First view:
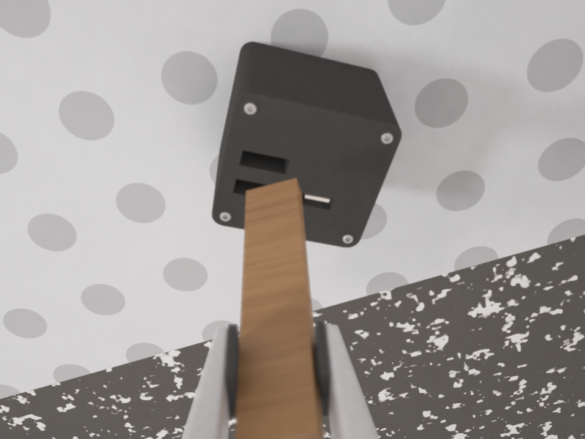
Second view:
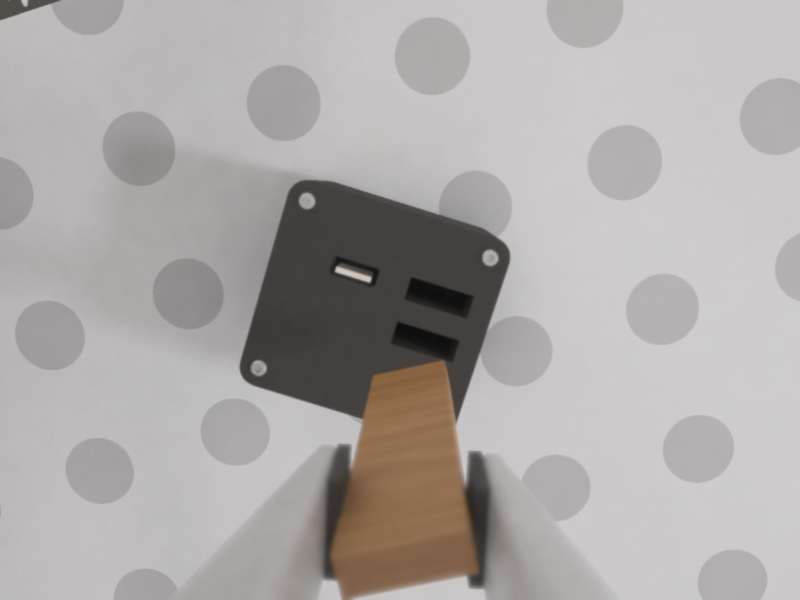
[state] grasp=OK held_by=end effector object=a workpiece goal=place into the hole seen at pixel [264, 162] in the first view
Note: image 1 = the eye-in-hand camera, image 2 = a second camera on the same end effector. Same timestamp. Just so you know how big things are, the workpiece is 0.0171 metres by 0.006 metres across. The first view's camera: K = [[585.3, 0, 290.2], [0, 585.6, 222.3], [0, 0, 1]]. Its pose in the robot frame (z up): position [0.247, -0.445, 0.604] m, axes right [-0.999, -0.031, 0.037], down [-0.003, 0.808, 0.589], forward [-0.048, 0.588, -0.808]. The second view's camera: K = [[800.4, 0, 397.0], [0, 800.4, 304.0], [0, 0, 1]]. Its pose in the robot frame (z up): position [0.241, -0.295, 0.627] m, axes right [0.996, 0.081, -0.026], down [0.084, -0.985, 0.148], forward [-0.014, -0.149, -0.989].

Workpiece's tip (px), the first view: [273, 191]
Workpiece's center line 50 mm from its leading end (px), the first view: [276, 296]
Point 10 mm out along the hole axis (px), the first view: [264, 176]
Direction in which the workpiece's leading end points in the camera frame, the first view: [-0.04, -0.59, 0.81]
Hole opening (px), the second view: [425, 342]
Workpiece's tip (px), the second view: [411, 379]
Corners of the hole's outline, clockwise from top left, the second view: [397, 321], [459, 340], [452, 362], [390, 343]
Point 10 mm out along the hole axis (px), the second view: [425, 349]
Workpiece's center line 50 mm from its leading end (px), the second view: [408, 448]
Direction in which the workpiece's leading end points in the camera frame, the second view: [0.03, -0.15, 0.99]
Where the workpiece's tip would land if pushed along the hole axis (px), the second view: [412, 356]
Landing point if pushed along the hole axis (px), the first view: [272, 152]
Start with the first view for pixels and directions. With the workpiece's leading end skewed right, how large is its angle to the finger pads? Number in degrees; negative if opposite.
0
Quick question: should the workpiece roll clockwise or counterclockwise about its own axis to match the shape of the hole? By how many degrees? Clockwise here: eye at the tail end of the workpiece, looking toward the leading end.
Clockwise, 30°
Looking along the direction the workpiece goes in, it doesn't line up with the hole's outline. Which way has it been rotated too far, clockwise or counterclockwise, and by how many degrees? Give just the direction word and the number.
counterclockwise 30
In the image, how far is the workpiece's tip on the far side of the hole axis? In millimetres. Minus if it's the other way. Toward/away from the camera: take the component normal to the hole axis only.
-4
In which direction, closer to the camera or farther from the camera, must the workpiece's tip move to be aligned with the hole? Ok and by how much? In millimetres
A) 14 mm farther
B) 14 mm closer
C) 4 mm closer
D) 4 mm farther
D
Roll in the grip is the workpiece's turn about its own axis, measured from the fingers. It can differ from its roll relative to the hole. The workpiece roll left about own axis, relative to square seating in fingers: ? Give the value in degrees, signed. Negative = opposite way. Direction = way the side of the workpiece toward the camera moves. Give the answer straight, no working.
+15
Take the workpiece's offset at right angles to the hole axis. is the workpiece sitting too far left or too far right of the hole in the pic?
too far right
